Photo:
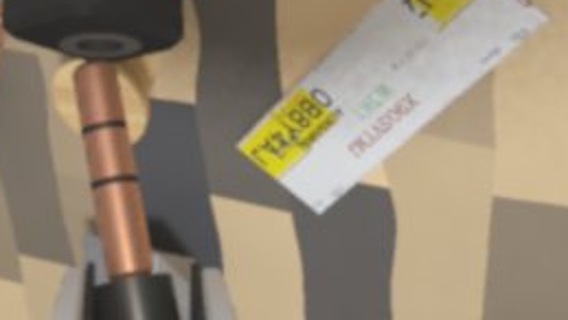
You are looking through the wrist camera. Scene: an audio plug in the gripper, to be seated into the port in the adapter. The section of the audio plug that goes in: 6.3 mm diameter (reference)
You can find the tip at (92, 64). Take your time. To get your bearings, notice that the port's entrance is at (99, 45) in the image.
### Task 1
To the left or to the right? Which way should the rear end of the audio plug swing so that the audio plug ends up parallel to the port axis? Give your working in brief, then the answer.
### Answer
Tip at (92, 64)
30 mm back along its center line: (131, 281)
If it were straight, that would be at (89, 285)
The difference has a component of 41.9 px to the right
At about 7.62 px/mm, that's 41.9 / 7.62 = 5.5 mm
Its rear end leans asin(5.5 / 30) = 11° that way, so its tip points to the left
So: left
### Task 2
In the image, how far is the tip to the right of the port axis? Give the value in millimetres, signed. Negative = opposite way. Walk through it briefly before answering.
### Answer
Tip at (92, 64), port at (99, 45)
Gap along the axis ≈ 2.2 mm
Pushed straight in, it lands at (93, 49)
Its miss has a component of 6.8 px to the left
Scale that way ≈ 7.16 px/mm
Offset = 6.8 / 7.16 = 0.9 mm
So: -0.9
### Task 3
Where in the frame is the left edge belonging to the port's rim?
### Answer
(75, 45)
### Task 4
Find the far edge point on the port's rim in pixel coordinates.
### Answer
(99, 52)
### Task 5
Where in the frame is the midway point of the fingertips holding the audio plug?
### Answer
(142, 312)
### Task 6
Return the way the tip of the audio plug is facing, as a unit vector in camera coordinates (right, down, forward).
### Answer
[-0.18, -0.93, 0.33]
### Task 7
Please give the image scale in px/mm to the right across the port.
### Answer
7.2
